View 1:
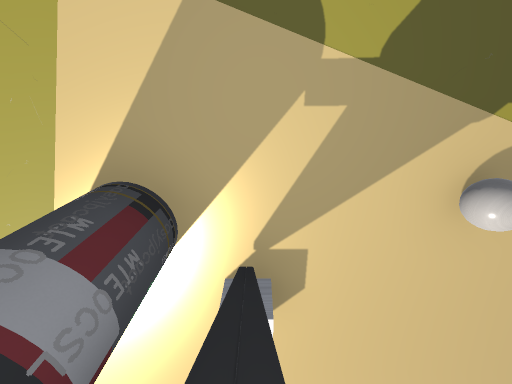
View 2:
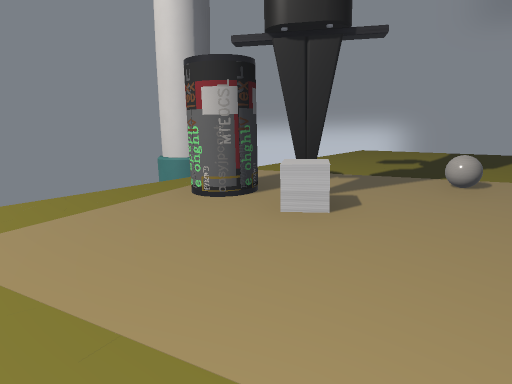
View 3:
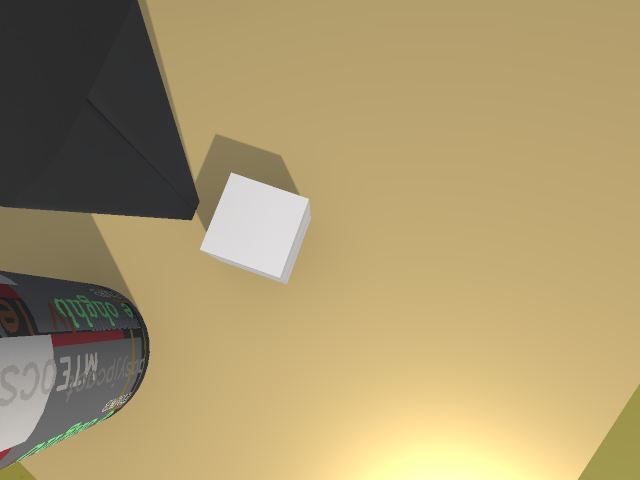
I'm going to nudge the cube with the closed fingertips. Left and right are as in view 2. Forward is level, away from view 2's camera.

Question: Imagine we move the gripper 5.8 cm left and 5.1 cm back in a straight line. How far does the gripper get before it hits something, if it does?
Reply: About 1.8 cm
